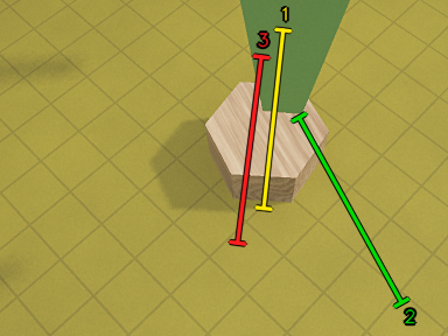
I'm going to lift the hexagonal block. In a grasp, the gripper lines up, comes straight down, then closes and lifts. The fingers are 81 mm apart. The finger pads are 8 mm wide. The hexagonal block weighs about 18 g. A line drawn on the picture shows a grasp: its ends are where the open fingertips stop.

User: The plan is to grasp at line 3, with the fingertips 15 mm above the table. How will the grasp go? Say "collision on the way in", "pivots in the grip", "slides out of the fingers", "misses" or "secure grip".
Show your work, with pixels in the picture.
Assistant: Open fingertips: [237, 242] and [261, 56]
Way in: clear.
The fingers overlap it by 7 mm from their tips.
Width at the pads: 39 mm
Once gripped, the pads press on it head-on.
Weight: about 18 g
Center of mass: [265, 142], 6 mm horizontally from the middle of where it's gripped
The pads can hold that.
Answer: secure grip
